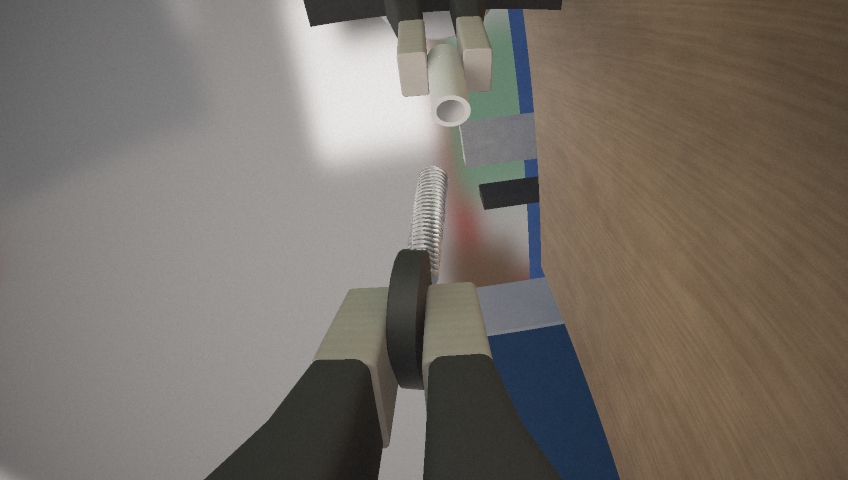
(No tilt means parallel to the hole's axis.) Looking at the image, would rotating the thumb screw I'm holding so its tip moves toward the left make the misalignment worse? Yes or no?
No
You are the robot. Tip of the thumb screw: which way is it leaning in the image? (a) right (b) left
a
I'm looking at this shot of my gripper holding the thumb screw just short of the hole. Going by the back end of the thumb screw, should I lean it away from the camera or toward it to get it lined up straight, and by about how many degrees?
Away from the camera, 7°
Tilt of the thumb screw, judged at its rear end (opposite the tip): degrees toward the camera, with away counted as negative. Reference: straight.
7°
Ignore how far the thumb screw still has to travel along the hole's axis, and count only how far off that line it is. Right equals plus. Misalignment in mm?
-6 mm
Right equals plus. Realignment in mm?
6 mm
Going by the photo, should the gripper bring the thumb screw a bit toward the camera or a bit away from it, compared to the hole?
A bit toward the camera, 3 mm.
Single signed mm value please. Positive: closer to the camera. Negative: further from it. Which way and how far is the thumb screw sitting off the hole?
-3
